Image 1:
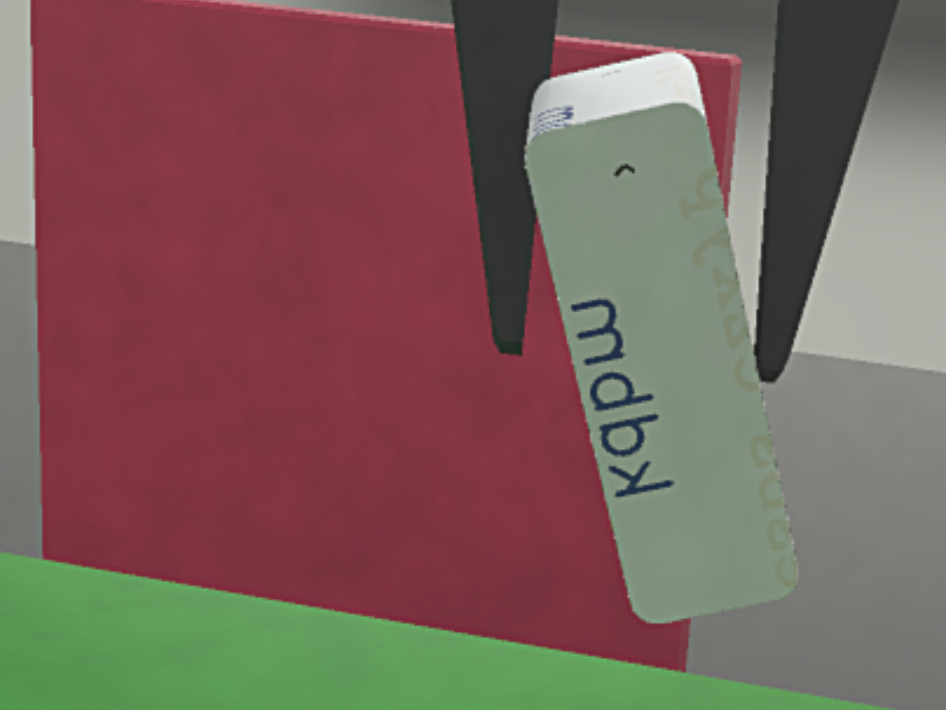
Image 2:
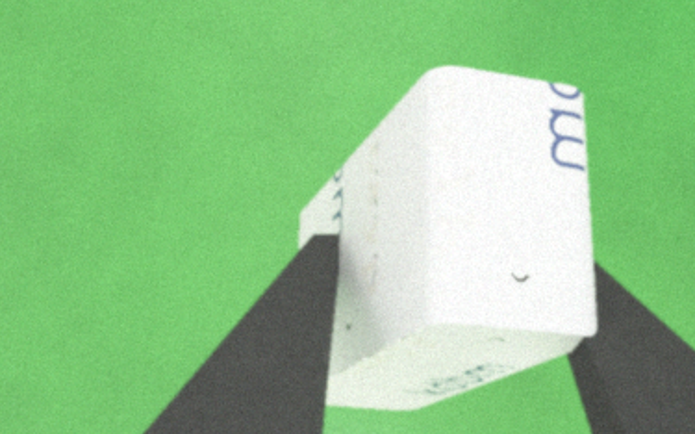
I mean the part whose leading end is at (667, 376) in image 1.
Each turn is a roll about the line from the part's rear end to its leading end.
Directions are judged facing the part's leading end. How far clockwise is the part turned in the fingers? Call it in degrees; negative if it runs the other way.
-19
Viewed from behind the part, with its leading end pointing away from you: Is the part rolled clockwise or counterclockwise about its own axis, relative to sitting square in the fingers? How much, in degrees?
Clockwise, 19 degrees
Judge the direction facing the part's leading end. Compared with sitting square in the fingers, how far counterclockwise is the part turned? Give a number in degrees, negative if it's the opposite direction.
19
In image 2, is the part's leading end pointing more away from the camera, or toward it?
Away
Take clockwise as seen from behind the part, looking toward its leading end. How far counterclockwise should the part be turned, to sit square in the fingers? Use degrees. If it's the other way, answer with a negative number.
19
